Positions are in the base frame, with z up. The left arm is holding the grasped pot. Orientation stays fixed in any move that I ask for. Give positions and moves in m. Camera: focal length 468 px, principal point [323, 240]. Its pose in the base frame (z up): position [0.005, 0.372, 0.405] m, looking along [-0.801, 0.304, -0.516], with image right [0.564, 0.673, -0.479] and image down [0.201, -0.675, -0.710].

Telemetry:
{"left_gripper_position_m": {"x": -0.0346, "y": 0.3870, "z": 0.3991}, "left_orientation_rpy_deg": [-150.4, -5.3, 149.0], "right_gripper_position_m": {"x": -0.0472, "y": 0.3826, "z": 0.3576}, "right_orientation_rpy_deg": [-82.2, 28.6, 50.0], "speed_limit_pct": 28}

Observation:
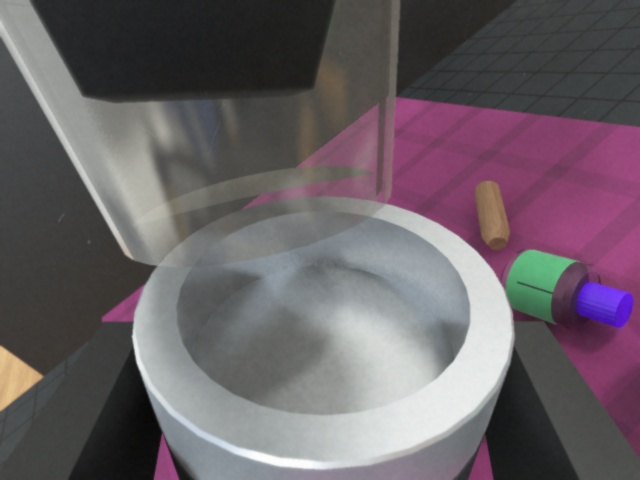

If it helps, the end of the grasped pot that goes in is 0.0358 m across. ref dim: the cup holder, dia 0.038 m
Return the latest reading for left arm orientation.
[-150.4, -5.3, 149.0]

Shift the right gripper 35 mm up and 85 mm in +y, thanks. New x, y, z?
{"x": -0.0472, "y": 0.4676, "z": 0.3926}

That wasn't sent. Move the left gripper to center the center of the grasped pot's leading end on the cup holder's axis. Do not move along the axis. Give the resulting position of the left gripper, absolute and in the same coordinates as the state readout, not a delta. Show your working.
Now at {"x": -0.0346, "y": 0.3870, "z": 0.3991}
Move by {"x": 0.0105, "y": 0.0012, "z": -0.0042}
x: -0.0346 + 0.0105 = -0.0241
y: 0.3870 + 0.0012 = 0.3882
z: 0.3991 - 0.0042 = 0.3949
Answer: {"x": -0.0241, "y": 0.3882, "z": 0.3949}
